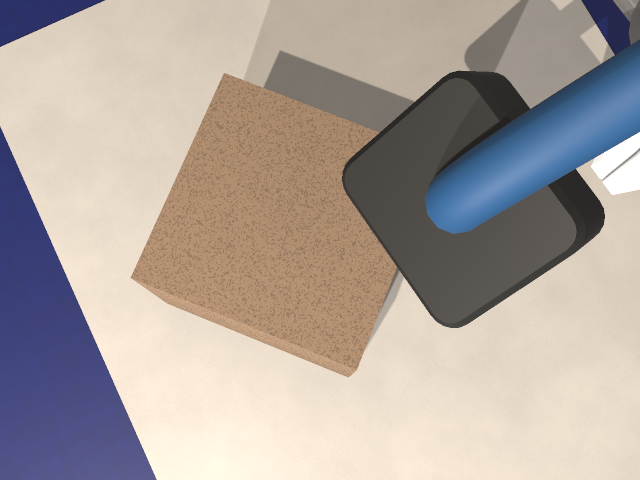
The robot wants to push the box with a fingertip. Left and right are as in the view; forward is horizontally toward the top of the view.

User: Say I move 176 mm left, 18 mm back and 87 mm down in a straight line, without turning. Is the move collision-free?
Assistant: No.
